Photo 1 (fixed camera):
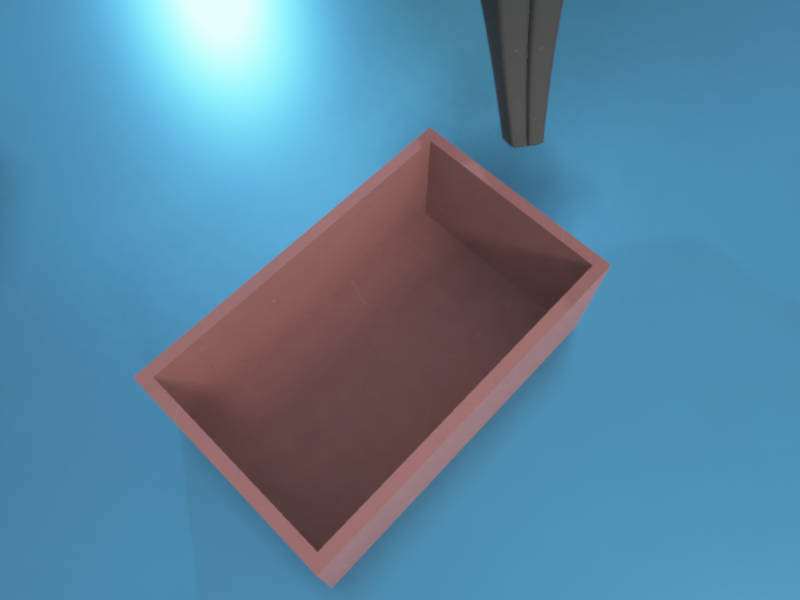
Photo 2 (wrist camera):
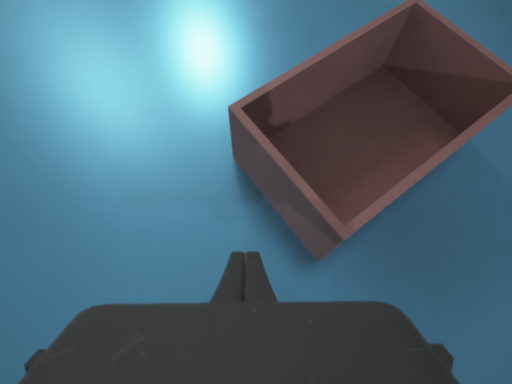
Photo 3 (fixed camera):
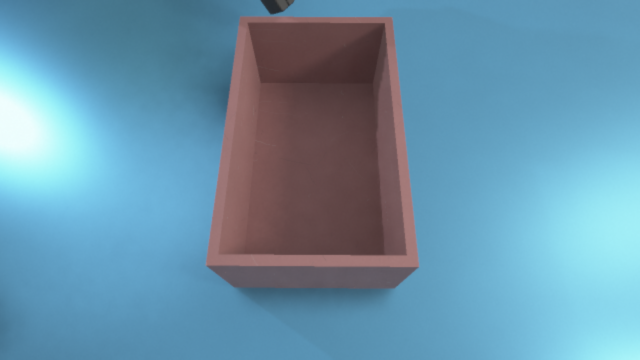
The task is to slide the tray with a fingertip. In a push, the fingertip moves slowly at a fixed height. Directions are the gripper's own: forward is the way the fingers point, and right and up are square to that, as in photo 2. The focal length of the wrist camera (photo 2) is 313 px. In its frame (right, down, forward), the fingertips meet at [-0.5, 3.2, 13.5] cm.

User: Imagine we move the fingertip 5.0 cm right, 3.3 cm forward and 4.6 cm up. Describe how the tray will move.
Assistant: It slides along with almost no turn.
